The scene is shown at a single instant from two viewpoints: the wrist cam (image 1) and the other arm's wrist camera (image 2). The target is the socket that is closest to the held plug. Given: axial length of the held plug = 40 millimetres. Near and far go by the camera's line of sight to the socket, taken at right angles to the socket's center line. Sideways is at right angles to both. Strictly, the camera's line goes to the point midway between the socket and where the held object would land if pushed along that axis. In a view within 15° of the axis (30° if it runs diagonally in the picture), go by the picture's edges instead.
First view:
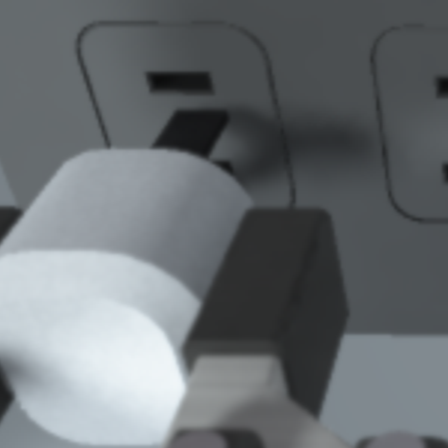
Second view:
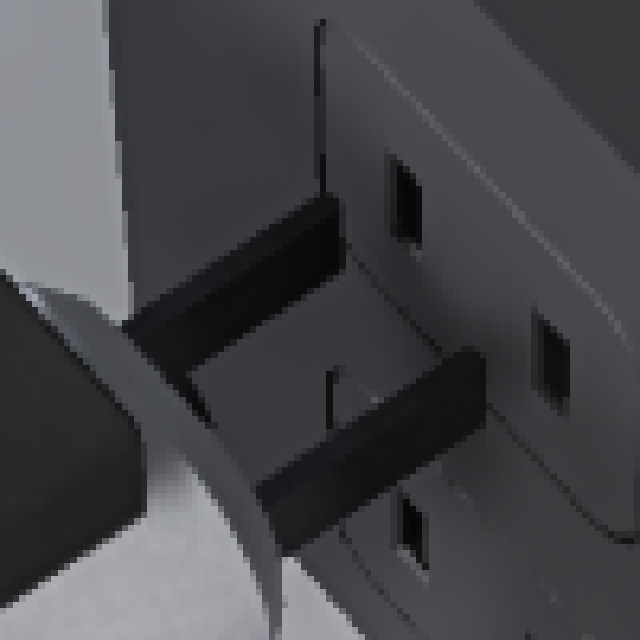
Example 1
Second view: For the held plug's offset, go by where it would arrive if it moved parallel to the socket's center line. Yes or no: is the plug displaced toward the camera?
No
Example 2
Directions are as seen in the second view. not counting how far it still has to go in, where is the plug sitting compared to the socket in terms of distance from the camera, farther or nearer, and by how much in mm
farther, 4.0 mm
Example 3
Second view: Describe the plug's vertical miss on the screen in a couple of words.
Too far up
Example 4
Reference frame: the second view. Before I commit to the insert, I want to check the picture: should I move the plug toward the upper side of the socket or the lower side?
Move it toward the lower side in the picture.
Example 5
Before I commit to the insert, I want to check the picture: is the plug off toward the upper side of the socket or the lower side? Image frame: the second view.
It's off toward the upper side in the picture.
